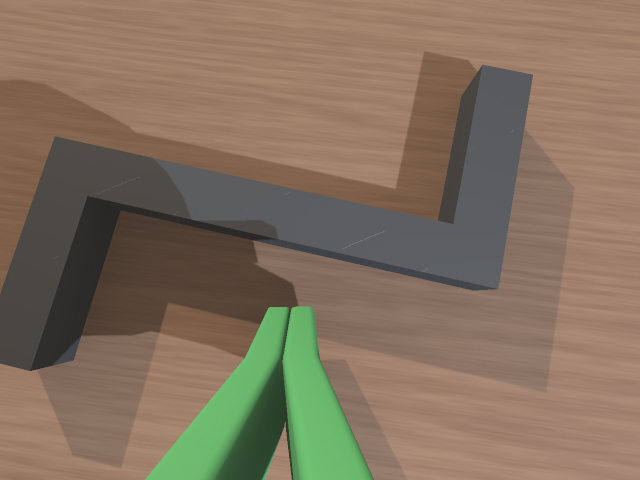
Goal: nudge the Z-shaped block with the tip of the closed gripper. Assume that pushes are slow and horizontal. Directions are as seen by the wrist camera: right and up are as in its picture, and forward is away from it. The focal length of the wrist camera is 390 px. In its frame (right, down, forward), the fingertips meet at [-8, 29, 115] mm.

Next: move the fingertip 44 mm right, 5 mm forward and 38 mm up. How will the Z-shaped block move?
It slides, and turns counterclockwise by about 15° (seen from above).

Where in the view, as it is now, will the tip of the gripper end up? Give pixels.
[435, 213]
